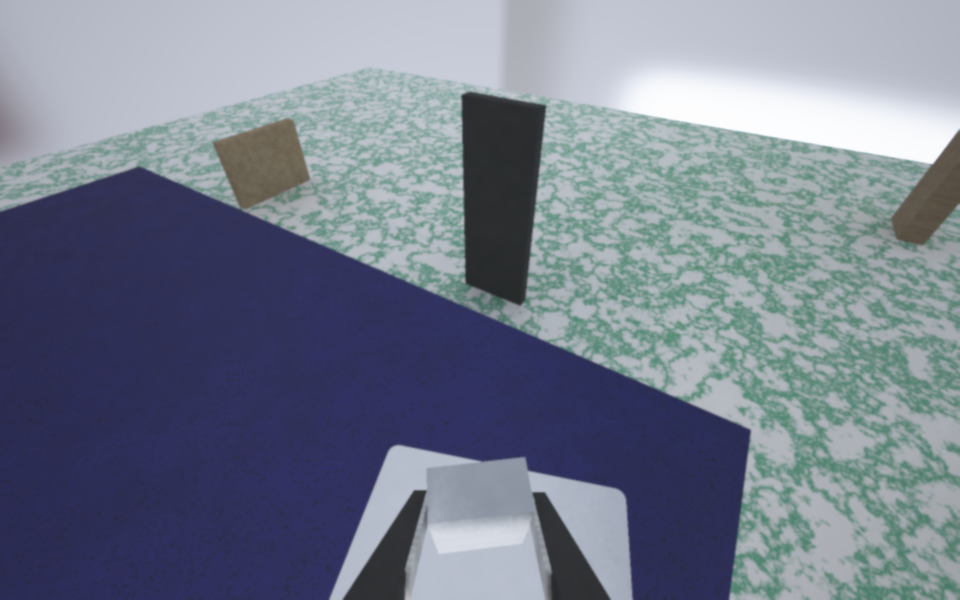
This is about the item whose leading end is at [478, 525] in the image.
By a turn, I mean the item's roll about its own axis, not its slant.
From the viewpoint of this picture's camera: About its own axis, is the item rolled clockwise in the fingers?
No
